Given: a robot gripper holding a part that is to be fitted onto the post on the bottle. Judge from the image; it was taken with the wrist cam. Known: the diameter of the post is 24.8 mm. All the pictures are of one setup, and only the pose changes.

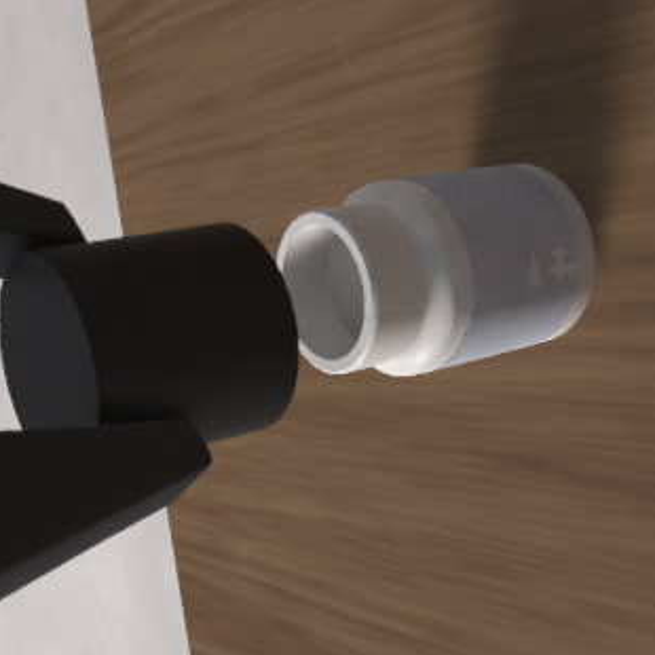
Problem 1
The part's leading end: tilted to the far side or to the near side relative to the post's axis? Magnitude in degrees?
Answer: 0 deg
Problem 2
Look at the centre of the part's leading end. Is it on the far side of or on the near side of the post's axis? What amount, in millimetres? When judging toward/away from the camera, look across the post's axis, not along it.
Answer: Near side, 6.6 mm
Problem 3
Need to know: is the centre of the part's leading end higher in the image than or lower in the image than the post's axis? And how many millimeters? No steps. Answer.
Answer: Lower, 2.4 mm
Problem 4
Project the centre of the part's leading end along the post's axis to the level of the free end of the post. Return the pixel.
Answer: (351, 303)
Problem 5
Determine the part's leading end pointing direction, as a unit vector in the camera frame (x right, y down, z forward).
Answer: [0.81, -0.18, 0.56]
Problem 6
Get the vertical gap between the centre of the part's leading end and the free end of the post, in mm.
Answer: 19.2 mm

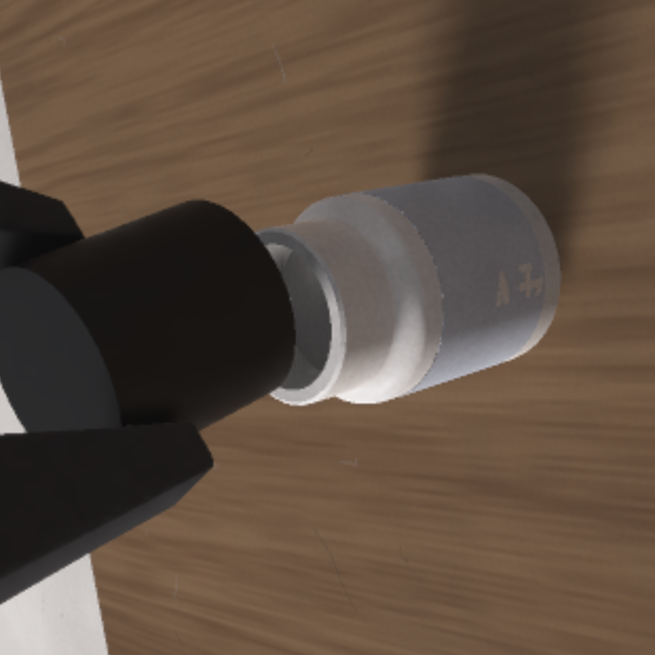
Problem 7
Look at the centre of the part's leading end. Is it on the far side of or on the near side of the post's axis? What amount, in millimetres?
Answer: Far side, 2.7 mm
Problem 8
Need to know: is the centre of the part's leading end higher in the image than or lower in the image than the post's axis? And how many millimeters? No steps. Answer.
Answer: Higher, 4.1 mm
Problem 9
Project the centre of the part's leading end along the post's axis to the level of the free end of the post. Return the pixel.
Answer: (261, 291)
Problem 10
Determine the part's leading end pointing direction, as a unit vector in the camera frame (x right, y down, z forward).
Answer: [0.71, -0.35, 0.61]
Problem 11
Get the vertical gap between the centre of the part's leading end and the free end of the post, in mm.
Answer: 6.7 mm

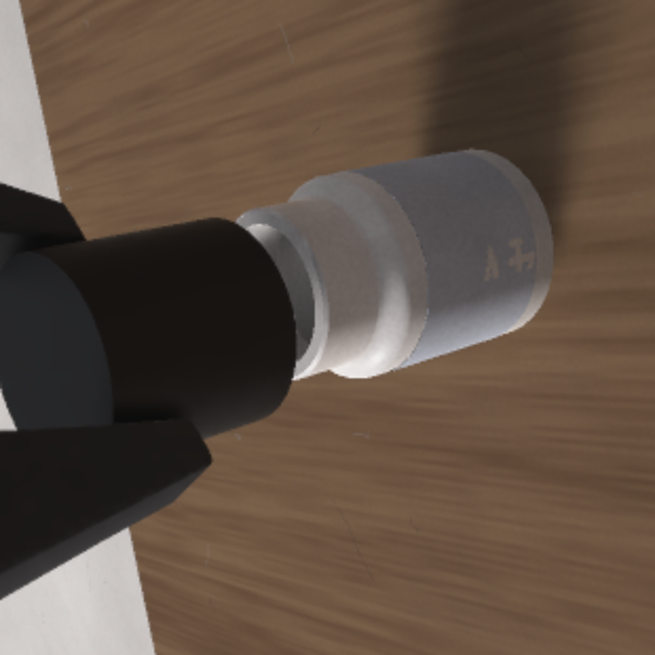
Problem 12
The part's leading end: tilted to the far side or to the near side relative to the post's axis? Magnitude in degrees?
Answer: Far side, 4 deg
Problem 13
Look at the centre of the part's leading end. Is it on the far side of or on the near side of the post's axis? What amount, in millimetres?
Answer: Near side, 1.5 mm
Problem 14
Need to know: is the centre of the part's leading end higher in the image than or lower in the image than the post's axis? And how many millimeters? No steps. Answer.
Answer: Lower, 1.9 mm
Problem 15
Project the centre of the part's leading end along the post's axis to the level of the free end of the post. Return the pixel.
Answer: (278, 307)
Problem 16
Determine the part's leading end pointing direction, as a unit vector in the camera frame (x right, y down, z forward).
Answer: [0.74, -0.21, 0.64]
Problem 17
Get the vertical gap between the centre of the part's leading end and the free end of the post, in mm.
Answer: 8.5 mm

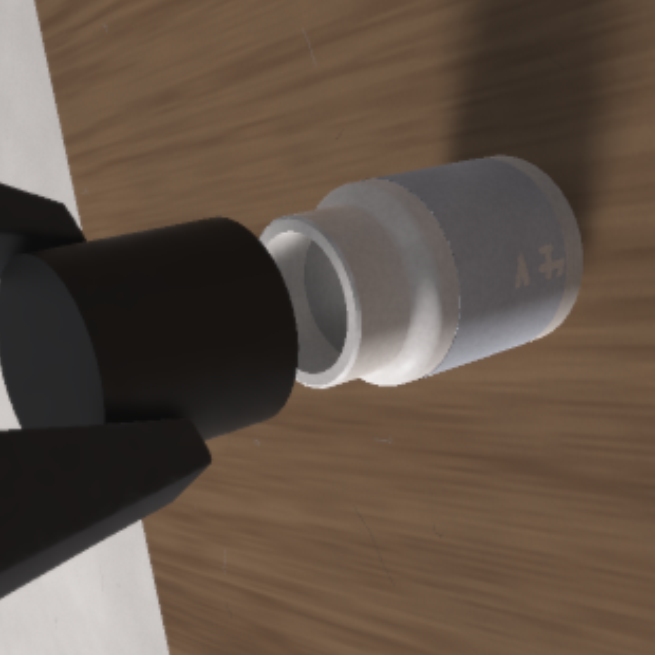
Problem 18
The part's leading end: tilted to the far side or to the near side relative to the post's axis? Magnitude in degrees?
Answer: 0 deg
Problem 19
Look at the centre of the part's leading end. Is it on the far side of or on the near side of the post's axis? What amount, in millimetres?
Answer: 0.0 mm
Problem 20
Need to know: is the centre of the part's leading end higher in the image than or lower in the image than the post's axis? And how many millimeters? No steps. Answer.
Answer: 0.0 mm
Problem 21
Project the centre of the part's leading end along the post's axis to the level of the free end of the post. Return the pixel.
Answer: (300, 303)
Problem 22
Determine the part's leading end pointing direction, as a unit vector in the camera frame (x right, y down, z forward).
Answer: [0.78, -0.22, 0.58]
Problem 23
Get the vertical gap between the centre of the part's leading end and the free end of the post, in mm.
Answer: 11.2 mm

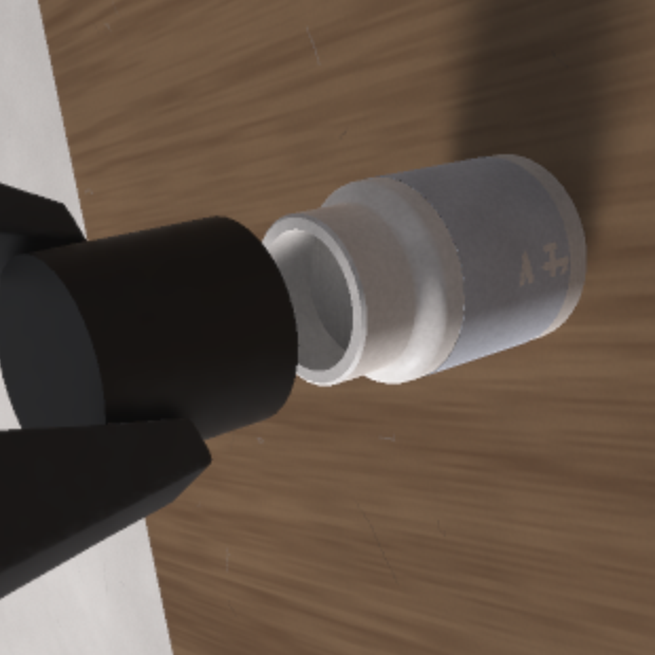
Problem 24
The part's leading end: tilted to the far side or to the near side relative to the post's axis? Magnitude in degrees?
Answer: 0 deg
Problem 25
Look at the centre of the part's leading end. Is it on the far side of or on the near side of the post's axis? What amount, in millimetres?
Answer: Near side, 0.1 mm
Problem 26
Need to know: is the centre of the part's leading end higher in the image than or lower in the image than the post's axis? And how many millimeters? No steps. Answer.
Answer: 0.0 mm
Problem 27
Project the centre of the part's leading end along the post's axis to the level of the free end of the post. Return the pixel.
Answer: (305, 300)
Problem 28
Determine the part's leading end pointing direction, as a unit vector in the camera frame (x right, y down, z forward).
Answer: [0.78, -0.22, 0.59]
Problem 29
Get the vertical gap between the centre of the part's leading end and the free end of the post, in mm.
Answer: 12.3 mm

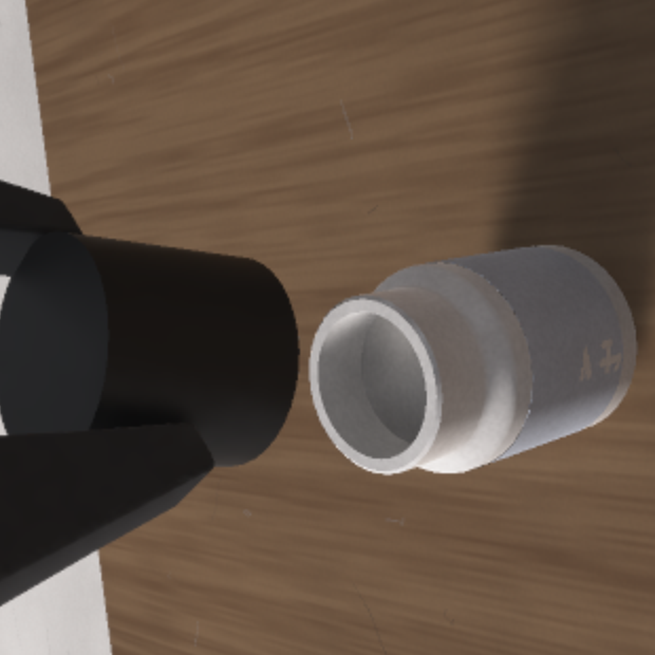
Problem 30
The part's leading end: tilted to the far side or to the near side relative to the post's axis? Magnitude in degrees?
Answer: 0 deg
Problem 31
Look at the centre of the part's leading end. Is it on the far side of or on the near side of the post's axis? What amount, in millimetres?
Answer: Far side, 9.9 mm
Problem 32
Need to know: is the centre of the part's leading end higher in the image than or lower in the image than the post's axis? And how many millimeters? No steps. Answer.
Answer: Higher, 7.4 mm
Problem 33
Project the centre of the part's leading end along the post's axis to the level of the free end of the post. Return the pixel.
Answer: (309, 345)
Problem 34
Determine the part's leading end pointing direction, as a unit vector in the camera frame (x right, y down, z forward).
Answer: [0.76, 0.07, 0.64]
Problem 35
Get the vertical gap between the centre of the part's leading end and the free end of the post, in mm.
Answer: 14.2 mm
